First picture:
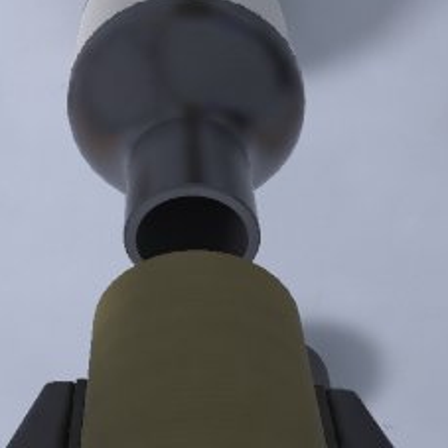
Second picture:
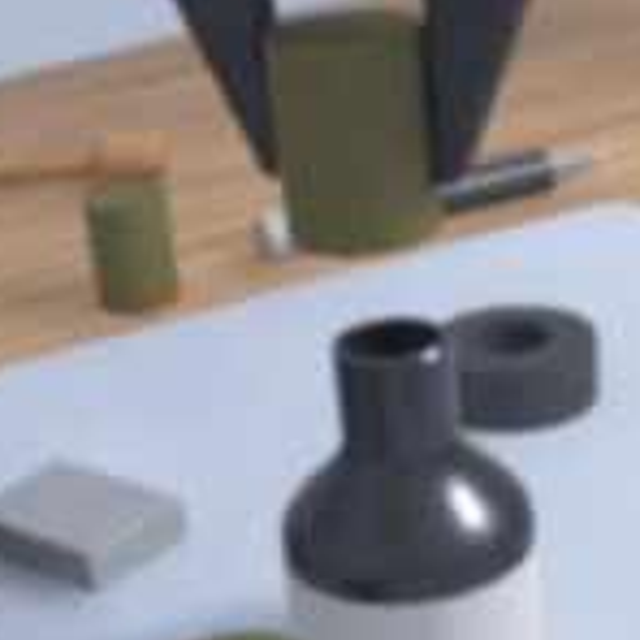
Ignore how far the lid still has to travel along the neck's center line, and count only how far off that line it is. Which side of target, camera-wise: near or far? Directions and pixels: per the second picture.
Near.
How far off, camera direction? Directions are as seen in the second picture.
5 mm too close to the camera.
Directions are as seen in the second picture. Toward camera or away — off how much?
5 mm toward the camera.
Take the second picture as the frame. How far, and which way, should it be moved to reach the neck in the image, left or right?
2 mm right
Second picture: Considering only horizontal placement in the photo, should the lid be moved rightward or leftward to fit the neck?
It should be moved rightward.
